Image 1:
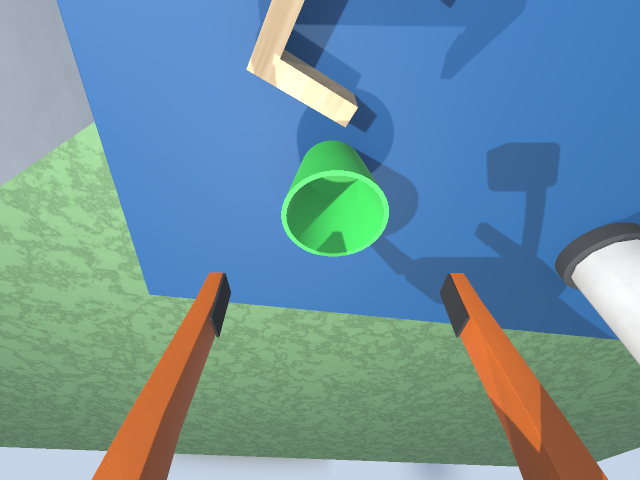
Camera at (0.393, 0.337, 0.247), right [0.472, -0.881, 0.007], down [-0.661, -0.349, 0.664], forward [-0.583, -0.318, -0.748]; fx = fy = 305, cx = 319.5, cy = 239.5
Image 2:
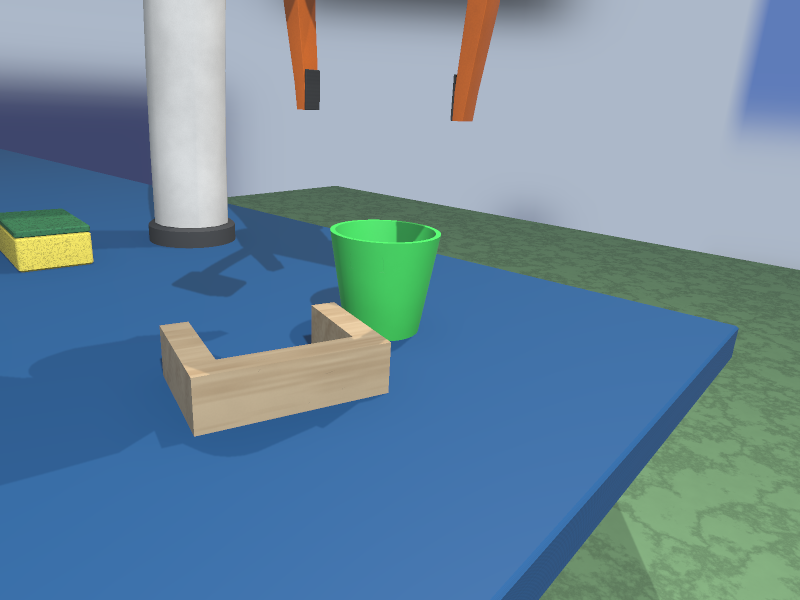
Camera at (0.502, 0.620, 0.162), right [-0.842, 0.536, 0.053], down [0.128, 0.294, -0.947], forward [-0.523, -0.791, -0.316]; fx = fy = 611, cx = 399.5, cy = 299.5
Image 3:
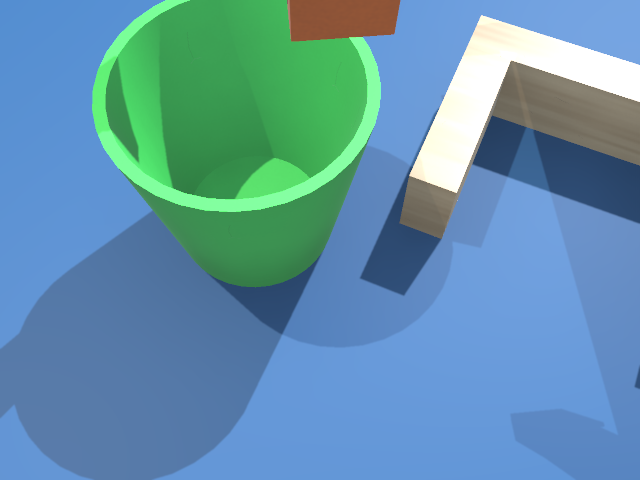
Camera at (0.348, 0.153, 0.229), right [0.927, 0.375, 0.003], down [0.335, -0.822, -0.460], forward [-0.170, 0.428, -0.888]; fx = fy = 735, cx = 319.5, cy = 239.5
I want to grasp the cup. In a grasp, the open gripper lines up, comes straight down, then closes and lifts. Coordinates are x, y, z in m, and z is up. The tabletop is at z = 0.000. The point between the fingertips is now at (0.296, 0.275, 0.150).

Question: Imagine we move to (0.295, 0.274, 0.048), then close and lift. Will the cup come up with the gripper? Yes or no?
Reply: Yes
